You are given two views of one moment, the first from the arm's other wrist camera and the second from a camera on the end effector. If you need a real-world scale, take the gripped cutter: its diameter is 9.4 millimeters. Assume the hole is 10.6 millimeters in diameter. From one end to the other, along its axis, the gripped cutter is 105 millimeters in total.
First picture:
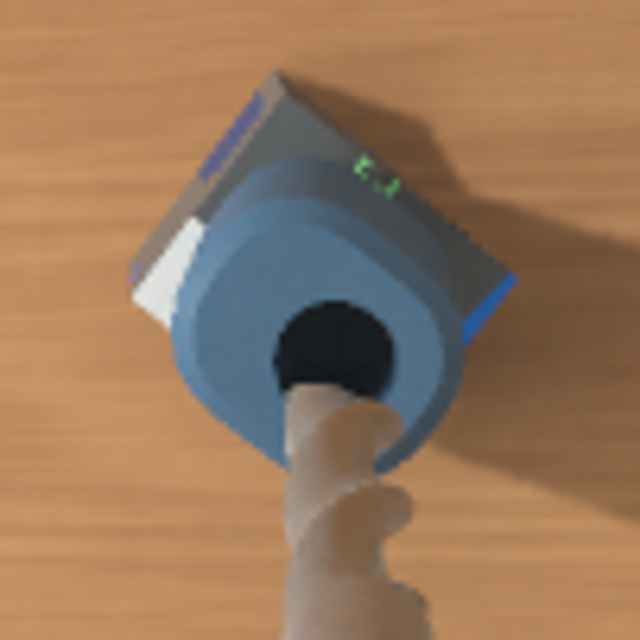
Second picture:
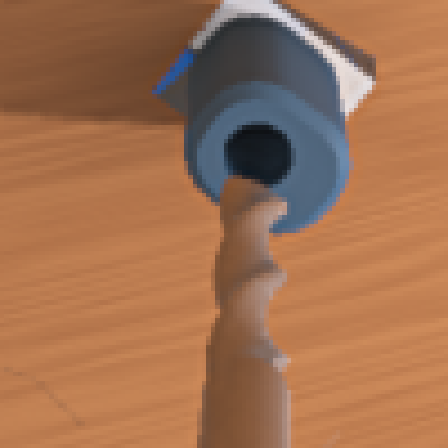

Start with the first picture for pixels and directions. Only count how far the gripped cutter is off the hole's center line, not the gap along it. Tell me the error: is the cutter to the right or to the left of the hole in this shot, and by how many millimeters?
To the right, 1 millimeter
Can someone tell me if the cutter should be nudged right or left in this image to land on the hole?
It should be nudged left.
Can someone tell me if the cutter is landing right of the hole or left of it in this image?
It's landing right of it.
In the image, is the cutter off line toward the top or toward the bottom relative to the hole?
Toward the bottom
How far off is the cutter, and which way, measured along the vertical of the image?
1 mm toward the bottom
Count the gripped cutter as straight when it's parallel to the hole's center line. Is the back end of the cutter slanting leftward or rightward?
It slants rightward.
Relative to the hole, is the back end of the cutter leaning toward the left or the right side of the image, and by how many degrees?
Toward the right side, 2 degrees
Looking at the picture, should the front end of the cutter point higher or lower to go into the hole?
lower
